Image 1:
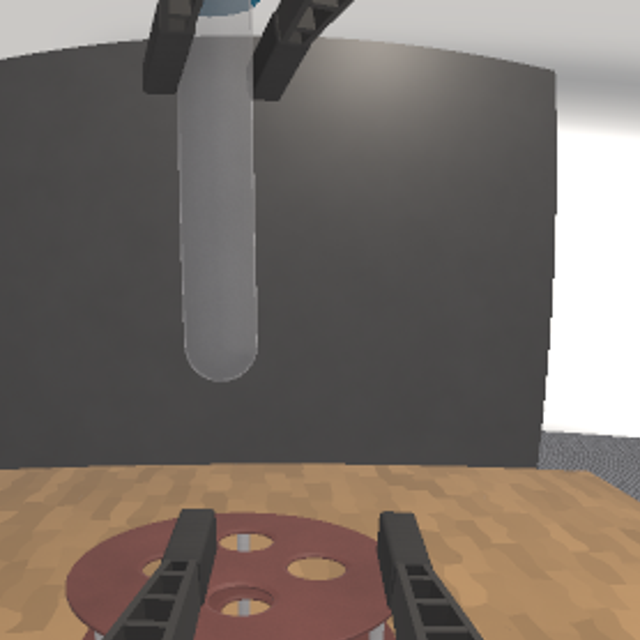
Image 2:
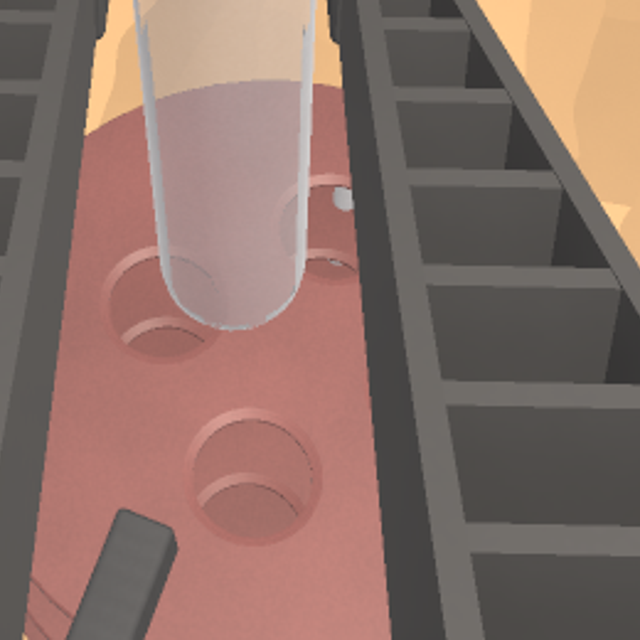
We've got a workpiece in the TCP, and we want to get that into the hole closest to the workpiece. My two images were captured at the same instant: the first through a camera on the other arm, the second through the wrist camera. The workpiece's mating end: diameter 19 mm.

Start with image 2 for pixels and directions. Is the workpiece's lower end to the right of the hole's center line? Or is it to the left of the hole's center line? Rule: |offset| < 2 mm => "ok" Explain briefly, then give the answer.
Leading end at [233, 289], hole at [252, 475]
Gap along the axis ≈ 63.8 mm
Pushed straight in, it lands at [226, 473]
Its miss has a component of 25.8 px left
Scale that way ≈ 6.08 px/mm
Offset = 25.8 / 6.08 = 4.2 mm
So: Left

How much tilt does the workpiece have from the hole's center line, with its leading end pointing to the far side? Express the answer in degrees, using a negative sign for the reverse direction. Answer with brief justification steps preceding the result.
Leading end at [233, 289]
50 mm back along its center line: [226, 76]
If it were straight, that would be at [241, 74]
The difference has a component of 2.4 px to the near side
At about 7.45 px/mm, that's 2.4 / 7.45 = 0.3 mm
Its upper end leans asin(0.3 / 50) = 0° that way
So: 0

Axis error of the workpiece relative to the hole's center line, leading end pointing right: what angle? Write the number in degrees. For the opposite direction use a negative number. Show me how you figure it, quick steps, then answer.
Leading end at [233, 289]
50 mm back along its center line: [226, 76]
If it were straight, that would be at [241, 74]
The difference has a component of 14.7 px left
At about 9.03 px/mm, that's 14.7 / 9.03 = 1.6 mm
Its upper end leans asin(1.6 / 50) = 2° that way, so its leading end points right
So: 2
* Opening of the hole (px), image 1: [240, 597]
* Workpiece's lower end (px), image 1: [222, 380]
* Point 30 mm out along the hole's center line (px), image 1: [239, 501]
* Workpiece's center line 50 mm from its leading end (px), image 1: [216, 192]
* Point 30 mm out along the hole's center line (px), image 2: [257, 398]
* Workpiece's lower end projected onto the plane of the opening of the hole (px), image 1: [226, 599]
